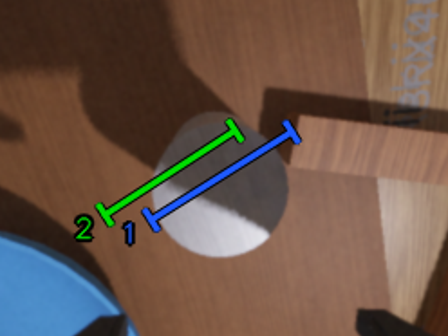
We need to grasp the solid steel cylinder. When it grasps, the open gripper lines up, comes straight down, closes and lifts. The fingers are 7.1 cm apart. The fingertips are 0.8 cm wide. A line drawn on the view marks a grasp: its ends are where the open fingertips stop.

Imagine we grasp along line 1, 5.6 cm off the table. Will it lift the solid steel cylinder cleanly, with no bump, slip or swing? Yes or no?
Yes
